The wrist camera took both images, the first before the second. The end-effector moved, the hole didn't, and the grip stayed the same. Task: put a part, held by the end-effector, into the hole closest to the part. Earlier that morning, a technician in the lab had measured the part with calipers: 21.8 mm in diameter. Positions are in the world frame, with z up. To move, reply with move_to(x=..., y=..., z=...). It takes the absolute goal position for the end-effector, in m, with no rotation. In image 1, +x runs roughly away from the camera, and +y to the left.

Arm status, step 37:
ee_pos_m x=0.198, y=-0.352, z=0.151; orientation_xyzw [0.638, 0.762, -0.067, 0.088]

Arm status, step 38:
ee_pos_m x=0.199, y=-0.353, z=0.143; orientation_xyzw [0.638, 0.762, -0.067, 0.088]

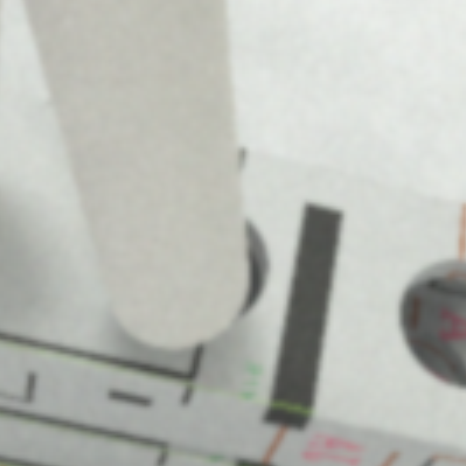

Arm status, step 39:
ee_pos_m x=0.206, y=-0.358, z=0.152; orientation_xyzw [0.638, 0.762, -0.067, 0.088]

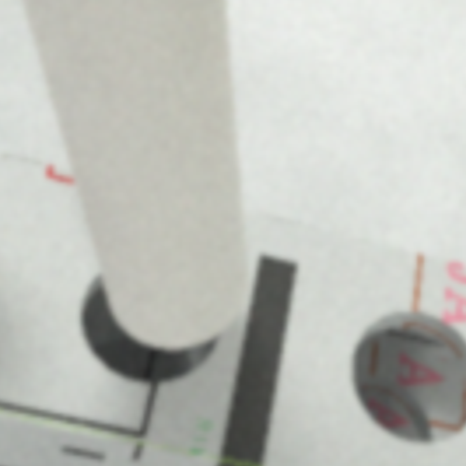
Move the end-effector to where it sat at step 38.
move_to(x=0.199, y=-0.353, z=0.143)
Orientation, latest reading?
[0.638, 0.762, -0.067, 0.088]
